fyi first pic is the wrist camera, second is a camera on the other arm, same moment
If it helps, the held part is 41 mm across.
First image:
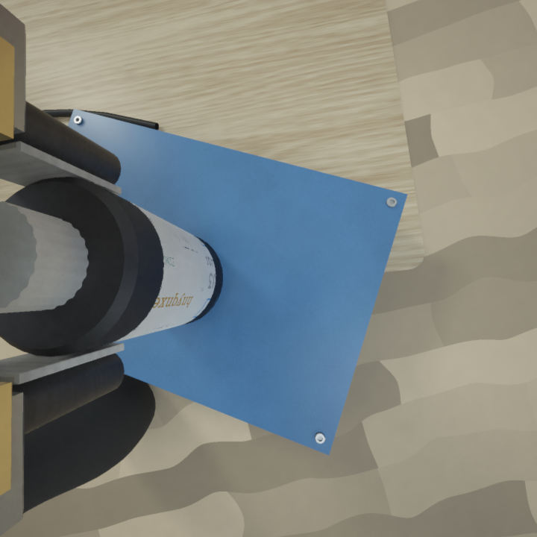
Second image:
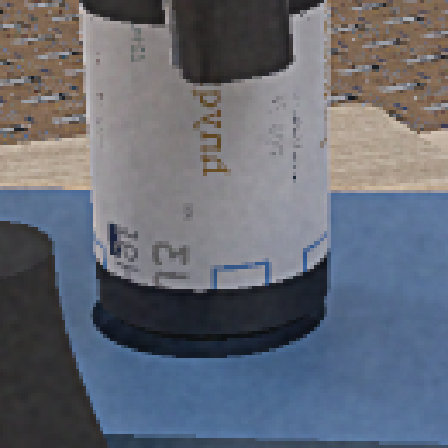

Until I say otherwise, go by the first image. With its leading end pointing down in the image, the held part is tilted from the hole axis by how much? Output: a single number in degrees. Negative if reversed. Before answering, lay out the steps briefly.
Leading end at (178, 278)
50 mm back along its center line: (101, 269)
If it were straight, that would be at (101, 269)
The difference has a component of 0.0 px down in the image
At about 3.59 px/mm, that's 0.0 / 3.59 = 0.0 mm
Its back end leans asin(0.0 / 50) = 0° that way
Answer: 0
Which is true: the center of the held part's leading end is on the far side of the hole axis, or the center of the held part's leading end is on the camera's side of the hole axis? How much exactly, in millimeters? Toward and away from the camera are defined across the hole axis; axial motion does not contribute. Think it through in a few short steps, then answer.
The first image: leading end at (178, 278), hole at (178, 278)
The second image: leading end at (213, 298), hole at (209, 309)
Let g be the gap along the axis, d the offset away from the first image's camera, and s the offset downward in the first image
s ≈ 0.1 mm
In the first image it looks 0.0 mm out along the axis: 0.42 g + 0.91 d = 0.0
In the second image it looks 1.9 mm out along the axis: 0.92 g - 0.03 d - 0.39 s = 1.9
Solving: g = 2.1 mm, d = -1.0 mm
Answer: 1.0 mm to the camera's side
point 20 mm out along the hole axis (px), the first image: (156, 275)
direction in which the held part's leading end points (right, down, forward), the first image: [0.12, 0.09, 0.99]
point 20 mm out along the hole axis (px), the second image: (205, 203)
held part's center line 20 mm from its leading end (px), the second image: (210, 192)
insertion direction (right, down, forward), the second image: [0.03, 0.90, 0.42]
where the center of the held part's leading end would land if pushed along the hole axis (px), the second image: (214, 309)
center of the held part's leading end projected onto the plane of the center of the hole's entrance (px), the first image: (180, 278)
